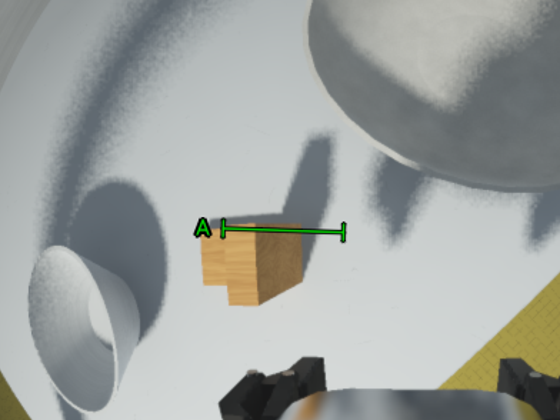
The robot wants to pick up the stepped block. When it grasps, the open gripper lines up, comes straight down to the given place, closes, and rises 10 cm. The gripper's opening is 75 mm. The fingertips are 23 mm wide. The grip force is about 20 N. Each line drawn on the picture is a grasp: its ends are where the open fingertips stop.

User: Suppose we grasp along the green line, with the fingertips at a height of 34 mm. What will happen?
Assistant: It's held firmly, and lifts cleanly.
